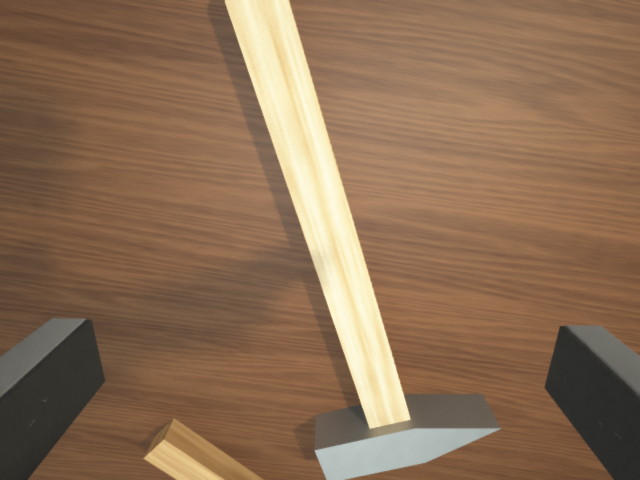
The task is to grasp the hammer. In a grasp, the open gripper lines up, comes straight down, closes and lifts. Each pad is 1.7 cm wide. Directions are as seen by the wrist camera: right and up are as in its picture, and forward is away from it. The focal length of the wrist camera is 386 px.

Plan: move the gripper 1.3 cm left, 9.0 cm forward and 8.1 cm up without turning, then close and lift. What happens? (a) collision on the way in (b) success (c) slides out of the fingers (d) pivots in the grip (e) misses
d

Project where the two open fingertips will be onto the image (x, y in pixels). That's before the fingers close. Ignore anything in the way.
[181, 121] and [405, 123]

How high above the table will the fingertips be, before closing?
1.6 cm
